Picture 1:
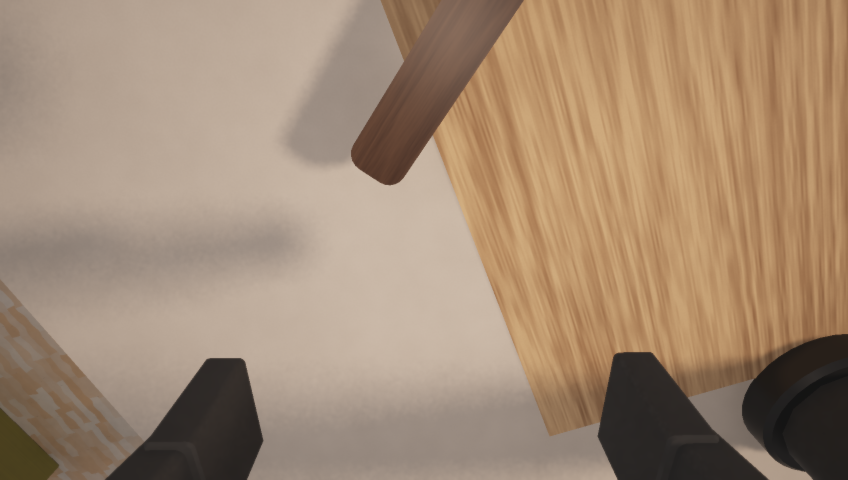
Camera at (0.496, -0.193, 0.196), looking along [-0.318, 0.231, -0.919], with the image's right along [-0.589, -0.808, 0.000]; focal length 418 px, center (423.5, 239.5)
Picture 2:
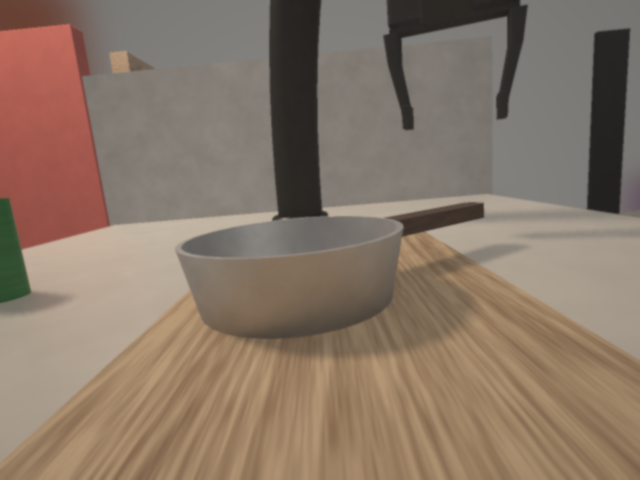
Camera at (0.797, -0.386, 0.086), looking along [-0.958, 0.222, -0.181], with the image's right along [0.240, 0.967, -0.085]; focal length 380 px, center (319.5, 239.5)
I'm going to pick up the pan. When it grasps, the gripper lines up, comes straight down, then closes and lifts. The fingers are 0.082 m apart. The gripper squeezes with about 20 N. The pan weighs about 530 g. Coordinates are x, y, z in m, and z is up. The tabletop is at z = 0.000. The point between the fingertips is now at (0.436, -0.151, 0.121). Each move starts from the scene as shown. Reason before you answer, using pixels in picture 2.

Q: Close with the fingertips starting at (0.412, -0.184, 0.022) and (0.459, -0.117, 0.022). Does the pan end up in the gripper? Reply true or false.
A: Open fingertips: (416, 220) and (497, 217)
Their height above the table: 0.022 m
Way in: clear.
Between the pads: nothing. They close 0.018 m to the side of it.
Answer: false

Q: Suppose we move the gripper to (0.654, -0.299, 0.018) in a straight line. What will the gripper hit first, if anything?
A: Path of the gripper's tip: (453, 123) to (445, 315)
Height above the table: 0.121 m to 0.018 m
After 0.238 m, a finger hits the pan at (367, 261).
Answer: The pan
